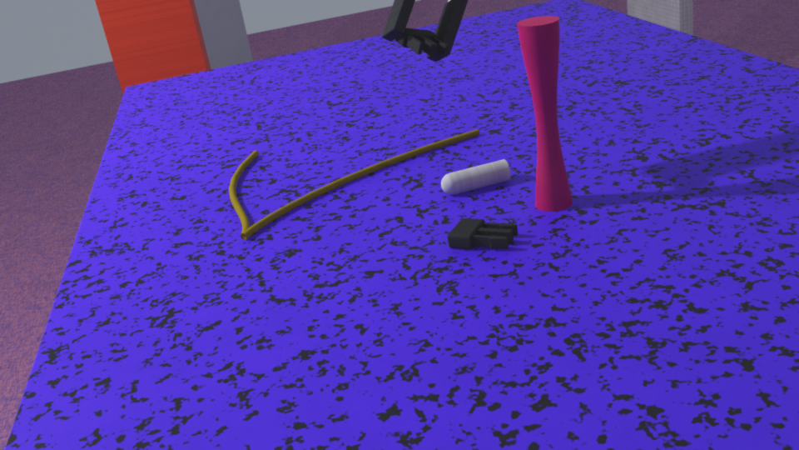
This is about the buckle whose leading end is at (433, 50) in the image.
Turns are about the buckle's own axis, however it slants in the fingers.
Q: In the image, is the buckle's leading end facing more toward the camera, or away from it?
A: toward
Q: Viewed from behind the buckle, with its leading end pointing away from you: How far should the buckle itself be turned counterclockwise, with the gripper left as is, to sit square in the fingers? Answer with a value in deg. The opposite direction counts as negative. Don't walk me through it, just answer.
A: +16
